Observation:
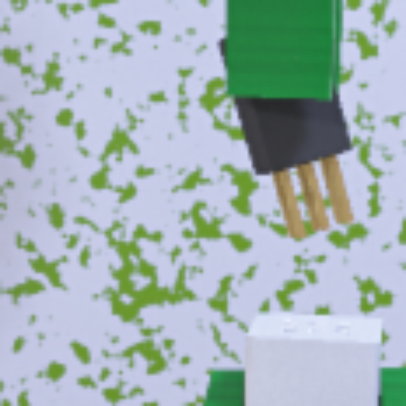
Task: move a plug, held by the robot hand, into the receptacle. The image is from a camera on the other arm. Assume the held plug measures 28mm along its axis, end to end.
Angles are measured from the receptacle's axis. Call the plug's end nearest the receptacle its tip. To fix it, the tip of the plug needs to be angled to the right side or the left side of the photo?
It needs to be angled to the left side.
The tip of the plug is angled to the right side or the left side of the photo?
It is angled to the right side.
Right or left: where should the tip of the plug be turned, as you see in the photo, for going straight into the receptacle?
left
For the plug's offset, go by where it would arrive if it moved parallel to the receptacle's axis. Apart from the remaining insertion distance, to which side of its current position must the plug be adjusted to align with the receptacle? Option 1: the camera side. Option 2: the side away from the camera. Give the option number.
1
